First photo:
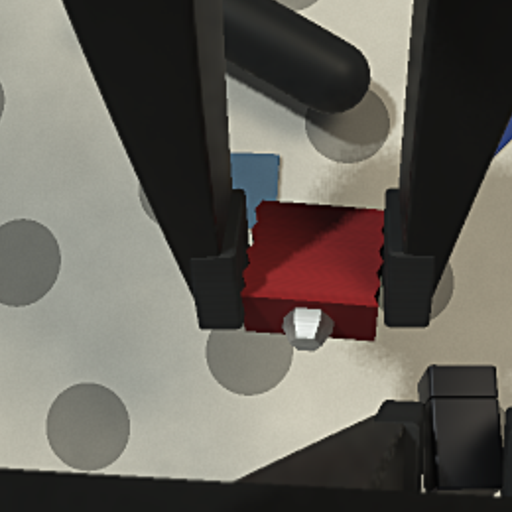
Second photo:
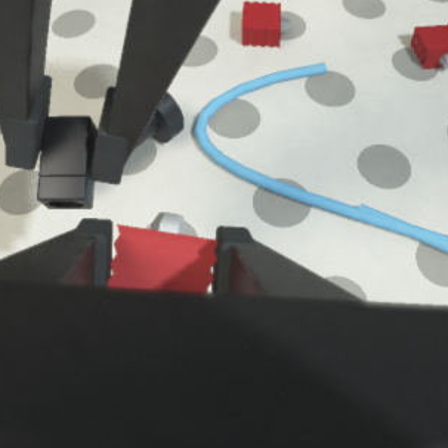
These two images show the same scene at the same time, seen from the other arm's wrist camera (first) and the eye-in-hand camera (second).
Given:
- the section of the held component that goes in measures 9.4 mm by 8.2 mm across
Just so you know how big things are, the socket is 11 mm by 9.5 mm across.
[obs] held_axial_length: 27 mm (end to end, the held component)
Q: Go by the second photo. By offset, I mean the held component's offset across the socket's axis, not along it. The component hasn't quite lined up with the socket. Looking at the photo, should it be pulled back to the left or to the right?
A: It should be pulled back to the left.
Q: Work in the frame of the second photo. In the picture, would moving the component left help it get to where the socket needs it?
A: Yes
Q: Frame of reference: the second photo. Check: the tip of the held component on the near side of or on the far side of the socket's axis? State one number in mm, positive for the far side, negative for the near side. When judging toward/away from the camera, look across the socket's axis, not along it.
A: -11.4
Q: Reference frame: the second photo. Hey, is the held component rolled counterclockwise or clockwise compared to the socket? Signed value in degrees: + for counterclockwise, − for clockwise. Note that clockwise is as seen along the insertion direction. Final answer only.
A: -5
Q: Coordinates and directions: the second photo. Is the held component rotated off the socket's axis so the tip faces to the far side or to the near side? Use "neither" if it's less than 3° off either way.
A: Near side
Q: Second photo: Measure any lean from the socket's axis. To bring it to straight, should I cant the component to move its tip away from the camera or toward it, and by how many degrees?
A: Tip away from the camera, 7°
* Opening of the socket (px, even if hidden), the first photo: [455, 374]
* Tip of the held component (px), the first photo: [305, 344]
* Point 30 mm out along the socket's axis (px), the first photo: [446, 238]
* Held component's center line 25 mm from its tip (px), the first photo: [321, 232]
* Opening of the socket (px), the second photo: [65, 204]
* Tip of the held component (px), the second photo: [171, 213]
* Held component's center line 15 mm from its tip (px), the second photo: [162, 271]
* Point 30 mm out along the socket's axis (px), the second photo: [59, 314]
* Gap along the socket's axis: 3.7 mm
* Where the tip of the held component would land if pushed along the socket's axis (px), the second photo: [171, 200]
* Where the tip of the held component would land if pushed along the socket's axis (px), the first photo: [305, 363]
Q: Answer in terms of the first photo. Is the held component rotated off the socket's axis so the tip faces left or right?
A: Left
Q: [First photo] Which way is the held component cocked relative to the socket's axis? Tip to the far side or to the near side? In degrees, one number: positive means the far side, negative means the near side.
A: -7
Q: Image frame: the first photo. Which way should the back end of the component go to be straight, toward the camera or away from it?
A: Toward the camera, by 7°.
